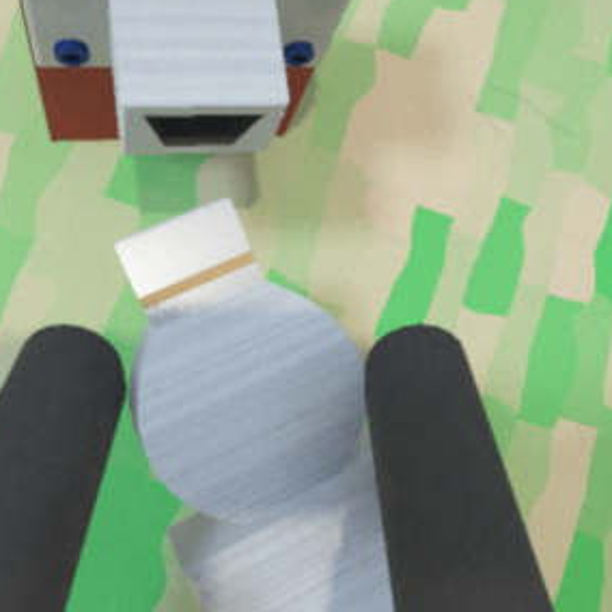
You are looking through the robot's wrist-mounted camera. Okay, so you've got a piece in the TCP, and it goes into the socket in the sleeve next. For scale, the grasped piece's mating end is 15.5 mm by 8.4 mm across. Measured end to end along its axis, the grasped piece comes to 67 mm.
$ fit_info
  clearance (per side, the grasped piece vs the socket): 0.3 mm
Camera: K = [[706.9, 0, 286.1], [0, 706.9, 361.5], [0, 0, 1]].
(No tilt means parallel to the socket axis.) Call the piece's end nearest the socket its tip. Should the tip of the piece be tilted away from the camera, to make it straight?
Yes
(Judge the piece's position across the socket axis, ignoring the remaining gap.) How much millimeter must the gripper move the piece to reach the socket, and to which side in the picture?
6 mm to the right
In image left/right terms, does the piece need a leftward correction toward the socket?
No
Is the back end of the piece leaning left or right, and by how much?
Right, 17°
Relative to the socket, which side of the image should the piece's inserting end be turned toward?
Right
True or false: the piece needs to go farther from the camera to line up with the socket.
True
